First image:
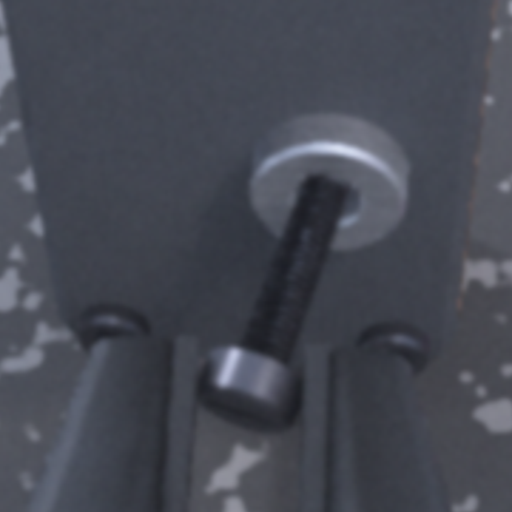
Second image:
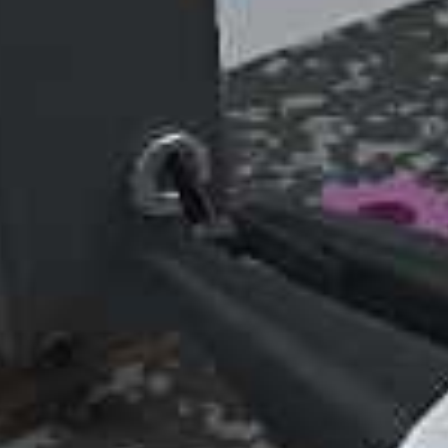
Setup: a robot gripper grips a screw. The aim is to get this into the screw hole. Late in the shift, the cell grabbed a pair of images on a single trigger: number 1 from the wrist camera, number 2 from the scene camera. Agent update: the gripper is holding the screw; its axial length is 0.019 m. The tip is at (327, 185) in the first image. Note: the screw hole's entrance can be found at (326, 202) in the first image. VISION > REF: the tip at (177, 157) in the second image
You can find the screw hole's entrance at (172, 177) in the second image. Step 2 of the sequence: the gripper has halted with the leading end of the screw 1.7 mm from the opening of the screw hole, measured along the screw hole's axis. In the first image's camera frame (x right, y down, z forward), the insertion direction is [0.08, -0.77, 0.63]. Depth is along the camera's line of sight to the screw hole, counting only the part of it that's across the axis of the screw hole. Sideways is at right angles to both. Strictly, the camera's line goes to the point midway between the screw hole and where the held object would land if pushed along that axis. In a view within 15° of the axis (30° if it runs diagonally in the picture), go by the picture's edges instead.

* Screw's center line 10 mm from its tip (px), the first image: (285, 299)
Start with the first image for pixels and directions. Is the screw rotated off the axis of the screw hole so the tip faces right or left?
Right
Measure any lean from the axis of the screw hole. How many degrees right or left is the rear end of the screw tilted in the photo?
13.5° left.
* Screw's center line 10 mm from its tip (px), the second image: (198, 206)
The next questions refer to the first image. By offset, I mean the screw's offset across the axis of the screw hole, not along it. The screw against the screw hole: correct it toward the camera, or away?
away
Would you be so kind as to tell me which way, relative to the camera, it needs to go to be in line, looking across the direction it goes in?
Away from the camera
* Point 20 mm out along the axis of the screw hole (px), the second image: (248, 237)
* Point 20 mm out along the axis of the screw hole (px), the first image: (306, 410)
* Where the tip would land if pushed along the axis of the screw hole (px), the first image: (329, 169)
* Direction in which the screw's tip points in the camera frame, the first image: [0.32, -0.86, 0.38]
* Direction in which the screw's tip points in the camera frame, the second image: [-0.32, -0.72, 0.62]
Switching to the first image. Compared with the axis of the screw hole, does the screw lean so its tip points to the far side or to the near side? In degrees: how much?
15.6° to the near side
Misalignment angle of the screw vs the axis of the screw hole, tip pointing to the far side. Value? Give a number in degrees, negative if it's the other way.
-15.6
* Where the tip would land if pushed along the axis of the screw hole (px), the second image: (171, 152)
